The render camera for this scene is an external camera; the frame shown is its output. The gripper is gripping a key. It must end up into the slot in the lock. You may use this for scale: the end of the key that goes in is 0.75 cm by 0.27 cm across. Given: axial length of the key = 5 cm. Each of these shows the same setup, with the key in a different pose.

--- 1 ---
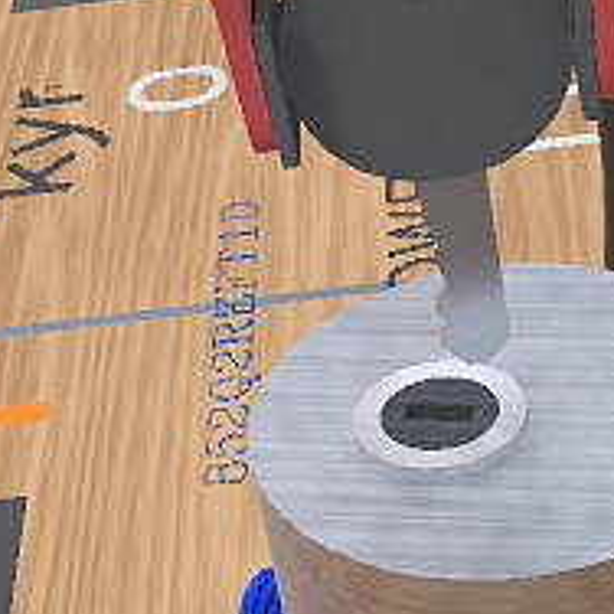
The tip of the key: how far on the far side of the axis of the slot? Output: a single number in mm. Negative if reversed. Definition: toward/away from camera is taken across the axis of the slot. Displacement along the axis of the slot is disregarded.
-1
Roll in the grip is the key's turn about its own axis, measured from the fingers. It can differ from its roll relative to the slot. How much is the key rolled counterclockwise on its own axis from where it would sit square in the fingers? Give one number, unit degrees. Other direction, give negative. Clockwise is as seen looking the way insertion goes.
0
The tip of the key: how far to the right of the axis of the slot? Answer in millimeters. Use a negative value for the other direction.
5
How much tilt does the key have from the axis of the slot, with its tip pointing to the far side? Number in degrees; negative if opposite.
2
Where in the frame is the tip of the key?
(478,356)
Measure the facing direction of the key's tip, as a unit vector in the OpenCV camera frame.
[0.15, 0.66, 0.74]
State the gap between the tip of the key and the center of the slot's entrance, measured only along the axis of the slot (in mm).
8

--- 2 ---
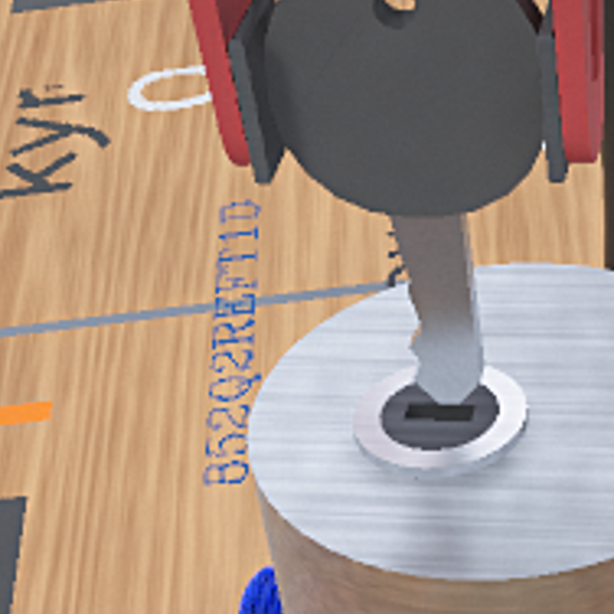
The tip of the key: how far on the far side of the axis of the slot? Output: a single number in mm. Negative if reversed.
-3
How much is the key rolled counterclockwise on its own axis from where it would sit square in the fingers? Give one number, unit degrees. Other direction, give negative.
0
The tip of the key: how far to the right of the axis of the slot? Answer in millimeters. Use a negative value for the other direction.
2
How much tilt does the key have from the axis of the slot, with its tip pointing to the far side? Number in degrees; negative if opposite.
0
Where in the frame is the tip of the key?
(451,395)
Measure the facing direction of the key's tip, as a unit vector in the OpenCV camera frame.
[0.12, 0.69, 0.71]
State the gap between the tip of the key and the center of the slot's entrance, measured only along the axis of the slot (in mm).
4
